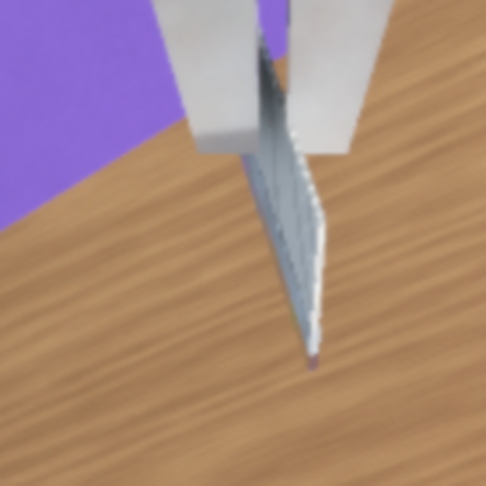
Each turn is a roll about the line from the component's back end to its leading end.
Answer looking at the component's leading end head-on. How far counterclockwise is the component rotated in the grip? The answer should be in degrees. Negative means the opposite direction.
-16
